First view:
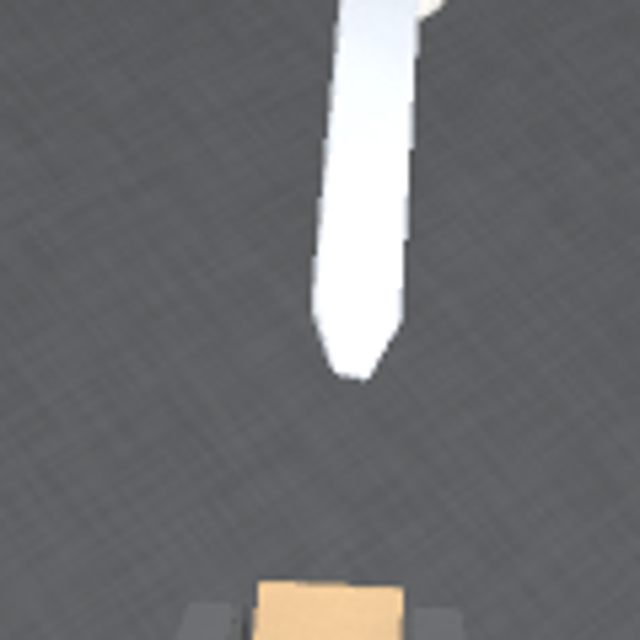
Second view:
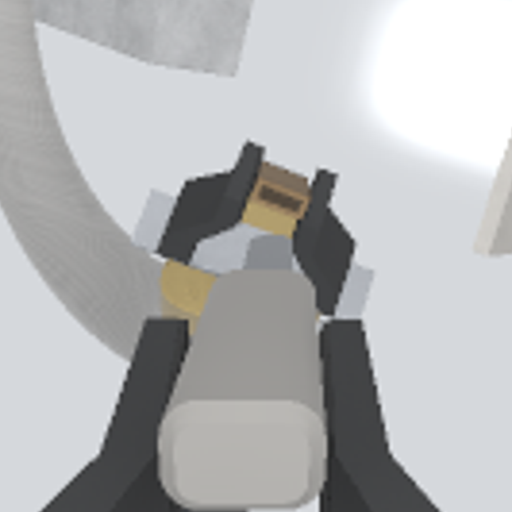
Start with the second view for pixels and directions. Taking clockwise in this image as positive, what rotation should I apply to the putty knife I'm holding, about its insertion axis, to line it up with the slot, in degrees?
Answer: +21.1°

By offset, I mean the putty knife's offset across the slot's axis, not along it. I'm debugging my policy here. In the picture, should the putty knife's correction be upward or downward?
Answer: Upward

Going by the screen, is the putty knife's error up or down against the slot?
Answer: The error is down on the screen.

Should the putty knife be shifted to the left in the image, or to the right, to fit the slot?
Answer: It should be shifted to the right.
